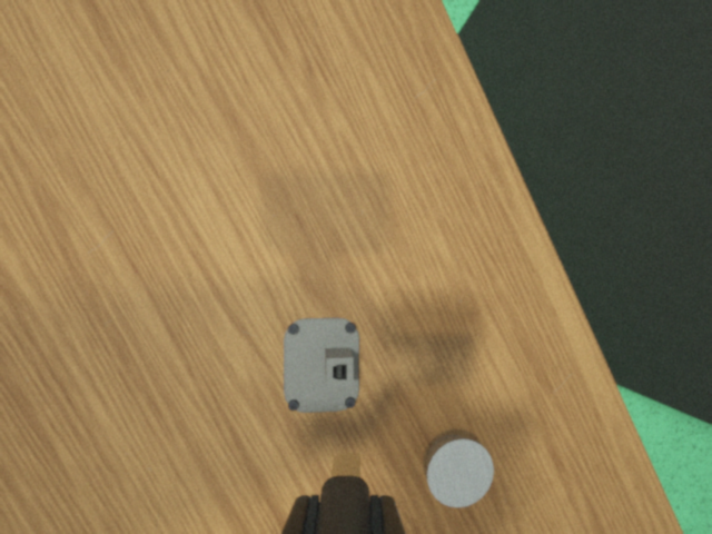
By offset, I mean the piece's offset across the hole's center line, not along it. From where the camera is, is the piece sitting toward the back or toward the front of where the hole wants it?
front
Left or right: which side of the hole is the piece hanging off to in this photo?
left
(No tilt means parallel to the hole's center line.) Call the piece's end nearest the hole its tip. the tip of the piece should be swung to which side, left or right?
left
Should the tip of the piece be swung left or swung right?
It should be swung left.
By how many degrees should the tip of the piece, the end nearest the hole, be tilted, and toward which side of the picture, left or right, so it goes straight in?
6° to the left
